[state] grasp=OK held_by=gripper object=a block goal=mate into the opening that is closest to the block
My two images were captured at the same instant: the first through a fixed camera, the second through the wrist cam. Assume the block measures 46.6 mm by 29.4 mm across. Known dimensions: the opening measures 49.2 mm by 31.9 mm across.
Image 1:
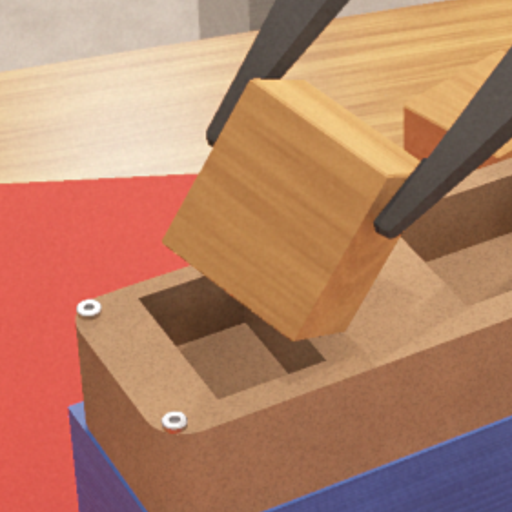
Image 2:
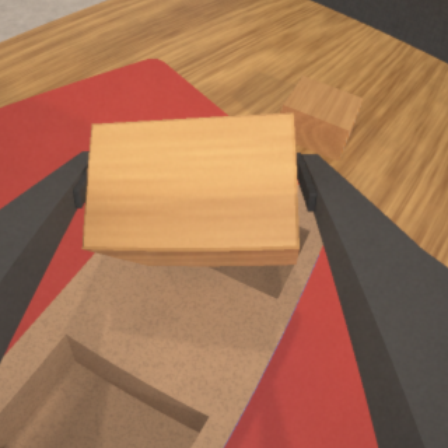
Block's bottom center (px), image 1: [253, 288]
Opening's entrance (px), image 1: [230, 329]
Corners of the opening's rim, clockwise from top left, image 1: [137, 298], [242, 263], [326, 360], [218, 399]
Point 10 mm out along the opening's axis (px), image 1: [229, 299]
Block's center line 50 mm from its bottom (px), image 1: [342, 130]
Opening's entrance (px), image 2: [229, 233]
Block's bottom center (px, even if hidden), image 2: [221, 220]
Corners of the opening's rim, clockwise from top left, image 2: [189, 177], [310, 230], [277, 299], [143, 234]
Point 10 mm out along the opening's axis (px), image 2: [233, 215]
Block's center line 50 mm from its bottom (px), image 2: [187, 183]
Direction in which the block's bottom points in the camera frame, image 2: [0.19, 0.35, 0.92]
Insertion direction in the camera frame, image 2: [-0.09, 0.77, 0.63]
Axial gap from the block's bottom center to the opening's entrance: 0.013 m
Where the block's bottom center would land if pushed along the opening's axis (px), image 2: [216, 243]
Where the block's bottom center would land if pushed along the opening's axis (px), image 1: [254, 325]

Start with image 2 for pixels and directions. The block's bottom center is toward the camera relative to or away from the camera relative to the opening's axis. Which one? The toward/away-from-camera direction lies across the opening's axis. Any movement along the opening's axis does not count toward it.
Toward

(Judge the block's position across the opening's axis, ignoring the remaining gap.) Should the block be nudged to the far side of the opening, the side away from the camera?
Yes

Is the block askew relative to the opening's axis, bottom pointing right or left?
Right

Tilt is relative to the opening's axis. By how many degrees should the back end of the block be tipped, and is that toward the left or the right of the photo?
9°, toward the right.

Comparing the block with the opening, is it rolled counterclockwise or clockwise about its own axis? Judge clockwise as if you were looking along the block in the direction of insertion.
Counterclockwise

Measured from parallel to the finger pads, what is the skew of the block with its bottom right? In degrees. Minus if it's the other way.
+8

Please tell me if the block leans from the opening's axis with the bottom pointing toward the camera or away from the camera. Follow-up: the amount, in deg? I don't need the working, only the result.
Away, 33°

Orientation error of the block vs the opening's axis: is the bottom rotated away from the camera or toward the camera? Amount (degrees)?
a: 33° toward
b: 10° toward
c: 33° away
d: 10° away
c

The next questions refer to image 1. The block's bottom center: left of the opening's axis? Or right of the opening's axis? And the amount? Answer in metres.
Right, 0.006 m

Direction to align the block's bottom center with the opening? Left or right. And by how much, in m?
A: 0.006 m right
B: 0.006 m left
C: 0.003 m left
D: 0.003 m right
B
